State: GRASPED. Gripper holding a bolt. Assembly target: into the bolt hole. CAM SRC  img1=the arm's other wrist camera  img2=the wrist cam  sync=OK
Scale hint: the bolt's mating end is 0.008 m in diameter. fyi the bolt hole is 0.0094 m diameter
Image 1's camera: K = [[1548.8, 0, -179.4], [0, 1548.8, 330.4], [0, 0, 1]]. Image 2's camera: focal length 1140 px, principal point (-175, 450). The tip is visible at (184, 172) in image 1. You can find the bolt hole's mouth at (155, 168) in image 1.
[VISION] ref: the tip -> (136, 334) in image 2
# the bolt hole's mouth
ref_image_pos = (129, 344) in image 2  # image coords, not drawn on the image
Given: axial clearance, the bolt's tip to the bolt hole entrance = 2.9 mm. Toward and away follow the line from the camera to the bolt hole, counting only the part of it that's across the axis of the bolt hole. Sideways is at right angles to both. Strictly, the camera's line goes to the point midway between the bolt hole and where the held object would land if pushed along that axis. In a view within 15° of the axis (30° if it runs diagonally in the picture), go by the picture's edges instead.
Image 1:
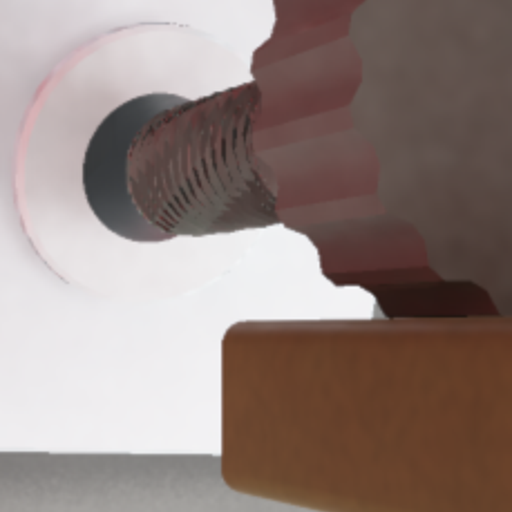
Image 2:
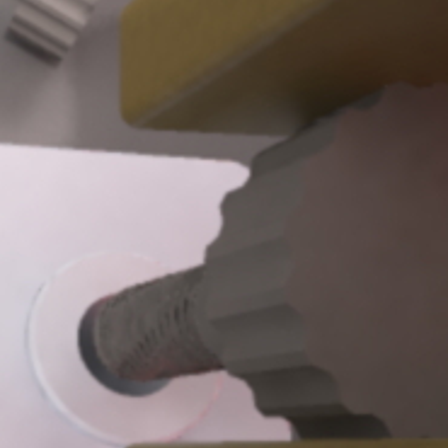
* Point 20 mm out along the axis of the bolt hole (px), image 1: (303, 231)
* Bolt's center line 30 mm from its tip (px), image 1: (479, 100)
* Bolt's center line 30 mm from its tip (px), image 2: (370, 282)
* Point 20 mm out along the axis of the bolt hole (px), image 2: (254, 243)
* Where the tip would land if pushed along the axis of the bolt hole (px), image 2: (121, 346)
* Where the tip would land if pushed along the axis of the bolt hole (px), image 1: (166, 165)
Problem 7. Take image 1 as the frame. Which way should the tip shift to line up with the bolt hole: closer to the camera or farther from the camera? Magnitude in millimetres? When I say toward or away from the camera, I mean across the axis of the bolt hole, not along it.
Closer, 0.6 mm
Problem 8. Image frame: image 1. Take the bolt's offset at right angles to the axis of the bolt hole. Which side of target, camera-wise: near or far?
Far.
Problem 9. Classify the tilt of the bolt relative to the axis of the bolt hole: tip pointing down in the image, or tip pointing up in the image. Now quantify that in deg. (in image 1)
Down, 14 degrees
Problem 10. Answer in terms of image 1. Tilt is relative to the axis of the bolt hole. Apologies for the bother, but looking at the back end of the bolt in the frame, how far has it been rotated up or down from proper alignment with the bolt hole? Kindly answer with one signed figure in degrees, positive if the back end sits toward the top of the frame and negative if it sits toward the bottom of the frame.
+14°
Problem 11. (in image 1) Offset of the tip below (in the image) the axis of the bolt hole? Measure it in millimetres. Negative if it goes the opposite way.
-0.5
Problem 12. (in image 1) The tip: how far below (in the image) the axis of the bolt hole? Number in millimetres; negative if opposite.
-0.5
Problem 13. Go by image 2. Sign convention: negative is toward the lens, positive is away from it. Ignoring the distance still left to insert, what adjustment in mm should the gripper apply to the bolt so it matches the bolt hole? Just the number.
0.7
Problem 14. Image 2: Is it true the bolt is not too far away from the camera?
Yes
